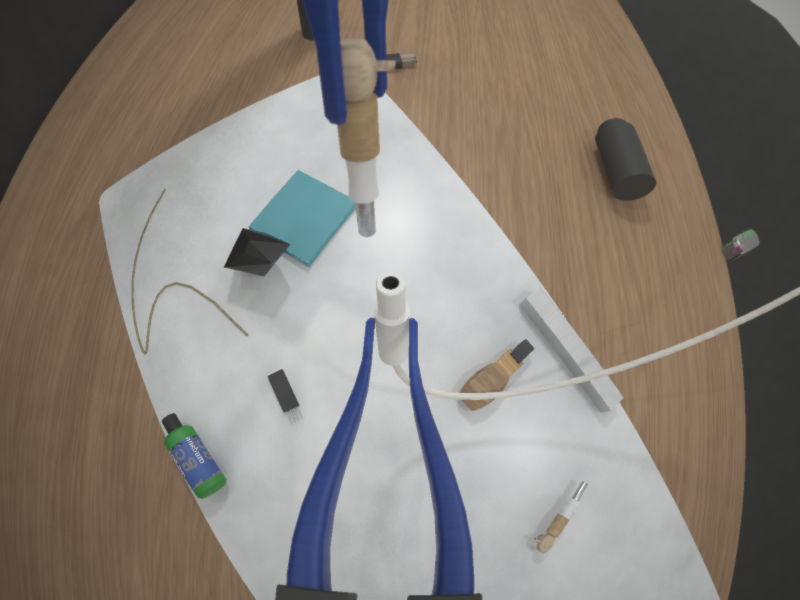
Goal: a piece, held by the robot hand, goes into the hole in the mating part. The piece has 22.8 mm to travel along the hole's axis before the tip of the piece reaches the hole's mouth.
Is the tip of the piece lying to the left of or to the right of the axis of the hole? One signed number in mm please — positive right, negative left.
-5.9
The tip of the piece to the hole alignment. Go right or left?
right
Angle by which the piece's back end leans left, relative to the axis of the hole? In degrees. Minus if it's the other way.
0.0
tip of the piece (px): [367, 231]
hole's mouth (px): [390, 282]
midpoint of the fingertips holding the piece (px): [358, 107]
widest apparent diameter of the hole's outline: 18 px
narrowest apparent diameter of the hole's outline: 14 px
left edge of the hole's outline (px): [381, 283]
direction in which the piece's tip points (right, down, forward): [0.01, 0.60, 0.80]
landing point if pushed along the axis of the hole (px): [372, 283]
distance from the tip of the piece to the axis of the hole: 5.9 mm
